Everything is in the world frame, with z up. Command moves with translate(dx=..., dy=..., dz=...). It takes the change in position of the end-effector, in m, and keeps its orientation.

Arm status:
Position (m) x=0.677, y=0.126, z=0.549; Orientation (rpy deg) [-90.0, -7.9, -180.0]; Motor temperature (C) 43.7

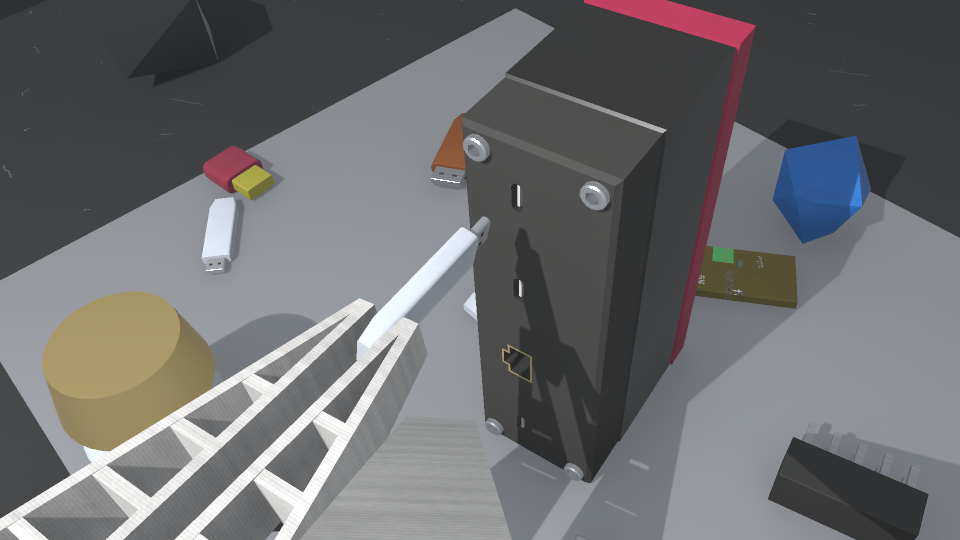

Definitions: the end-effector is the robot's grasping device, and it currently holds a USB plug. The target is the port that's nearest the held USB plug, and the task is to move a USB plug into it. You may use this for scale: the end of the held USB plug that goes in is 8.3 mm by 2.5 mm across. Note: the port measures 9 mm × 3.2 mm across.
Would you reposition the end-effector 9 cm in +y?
translate(dx=0.000, dy=0.090, dz=0.000)
